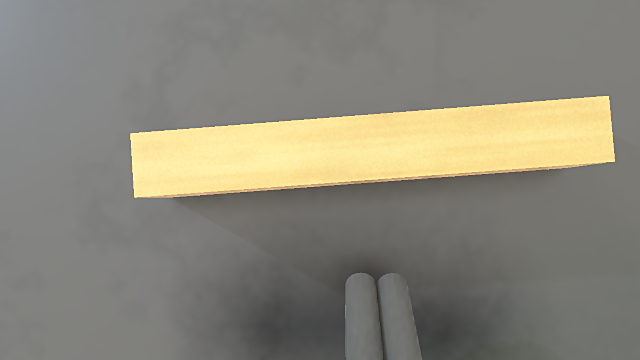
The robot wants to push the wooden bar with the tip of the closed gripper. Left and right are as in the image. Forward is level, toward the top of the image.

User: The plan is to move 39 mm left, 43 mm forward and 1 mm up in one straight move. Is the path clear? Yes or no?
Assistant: No

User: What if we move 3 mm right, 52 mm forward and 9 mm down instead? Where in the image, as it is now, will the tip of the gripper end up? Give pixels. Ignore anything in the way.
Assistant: (383, 112)

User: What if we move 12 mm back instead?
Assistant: (375, 340)
